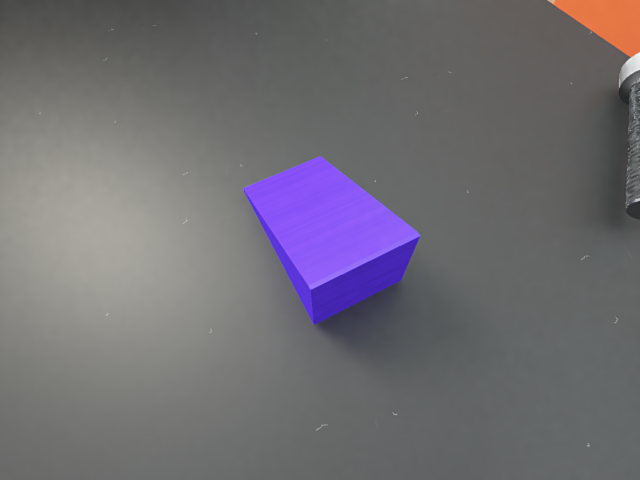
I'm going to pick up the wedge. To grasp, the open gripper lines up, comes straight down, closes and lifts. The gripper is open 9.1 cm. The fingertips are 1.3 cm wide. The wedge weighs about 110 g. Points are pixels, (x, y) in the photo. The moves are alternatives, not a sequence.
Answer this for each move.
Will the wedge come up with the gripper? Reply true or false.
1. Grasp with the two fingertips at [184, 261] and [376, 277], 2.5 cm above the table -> false
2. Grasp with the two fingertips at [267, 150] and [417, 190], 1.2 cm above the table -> false
